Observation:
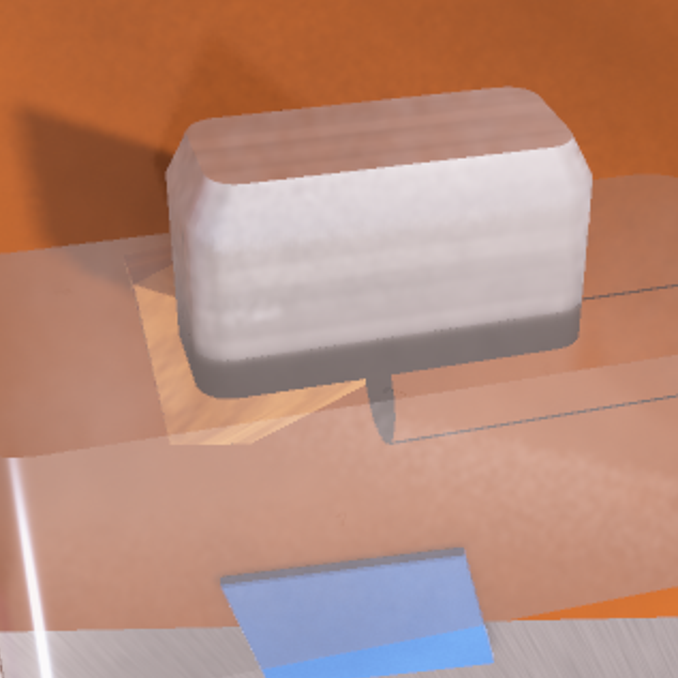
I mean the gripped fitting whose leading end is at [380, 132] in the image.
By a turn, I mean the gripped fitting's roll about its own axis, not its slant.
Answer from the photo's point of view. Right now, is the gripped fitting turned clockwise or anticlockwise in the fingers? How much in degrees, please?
16 degrees anticlockwise

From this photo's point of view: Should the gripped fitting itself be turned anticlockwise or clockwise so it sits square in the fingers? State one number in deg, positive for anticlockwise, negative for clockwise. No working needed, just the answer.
-16
